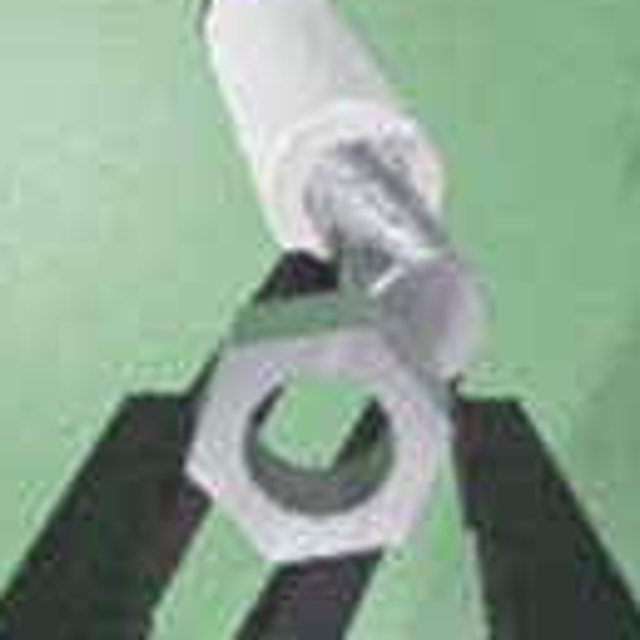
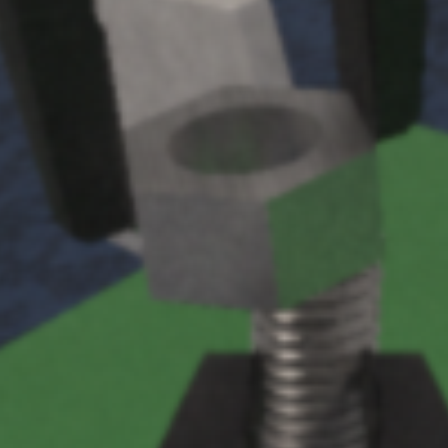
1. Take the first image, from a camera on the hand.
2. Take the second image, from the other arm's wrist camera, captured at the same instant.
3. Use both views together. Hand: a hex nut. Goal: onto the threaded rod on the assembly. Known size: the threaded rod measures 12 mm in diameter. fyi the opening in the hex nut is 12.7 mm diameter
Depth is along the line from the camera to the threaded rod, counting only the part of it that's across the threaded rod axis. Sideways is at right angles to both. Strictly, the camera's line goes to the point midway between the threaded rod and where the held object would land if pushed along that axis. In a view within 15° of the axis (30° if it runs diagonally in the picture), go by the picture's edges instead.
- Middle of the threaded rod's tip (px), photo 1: (425, 325)
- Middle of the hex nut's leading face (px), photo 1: (320, 400)
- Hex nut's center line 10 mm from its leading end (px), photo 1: (319, 446)
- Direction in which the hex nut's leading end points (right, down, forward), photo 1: [-0.02, -0.40, 0.92]
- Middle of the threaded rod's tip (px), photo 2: (318, 216)
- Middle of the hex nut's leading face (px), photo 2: (258, 248)
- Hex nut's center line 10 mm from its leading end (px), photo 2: (244, 140)
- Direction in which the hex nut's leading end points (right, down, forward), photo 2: [0.09, 0.81, 0.58]
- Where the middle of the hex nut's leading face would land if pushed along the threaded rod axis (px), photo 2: (258, 265)
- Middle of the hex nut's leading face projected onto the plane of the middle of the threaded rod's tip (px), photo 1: (318, 393)
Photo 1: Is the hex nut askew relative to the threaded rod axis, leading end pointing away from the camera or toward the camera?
Away
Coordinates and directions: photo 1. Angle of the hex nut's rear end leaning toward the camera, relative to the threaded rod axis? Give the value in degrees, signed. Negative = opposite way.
3
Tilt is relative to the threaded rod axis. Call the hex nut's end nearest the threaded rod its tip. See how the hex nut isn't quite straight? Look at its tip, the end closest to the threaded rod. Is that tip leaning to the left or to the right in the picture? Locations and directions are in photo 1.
Right
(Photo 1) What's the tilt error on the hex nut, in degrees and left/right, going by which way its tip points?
7° right
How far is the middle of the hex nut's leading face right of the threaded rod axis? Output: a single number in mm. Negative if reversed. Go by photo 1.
-11
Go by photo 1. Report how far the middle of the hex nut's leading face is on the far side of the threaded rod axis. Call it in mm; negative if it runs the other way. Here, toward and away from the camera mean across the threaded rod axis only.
2
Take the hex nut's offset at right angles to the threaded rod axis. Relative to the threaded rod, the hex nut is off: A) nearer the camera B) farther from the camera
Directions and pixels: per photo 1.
B
